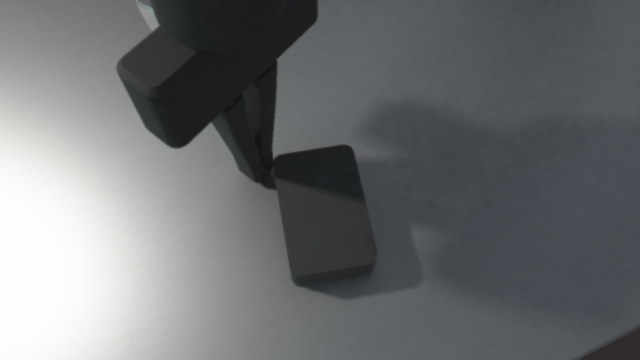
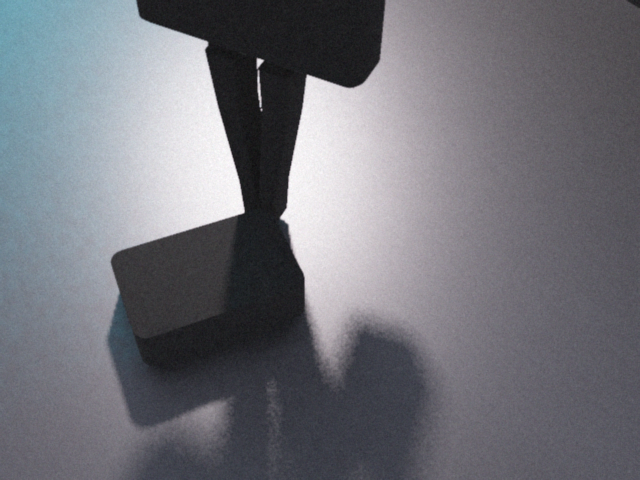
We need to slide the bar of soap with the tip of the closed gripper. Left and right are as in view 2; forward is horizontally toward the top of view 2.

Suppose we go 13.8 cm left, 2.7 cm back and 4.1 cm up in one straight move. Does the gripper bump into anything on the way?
No.
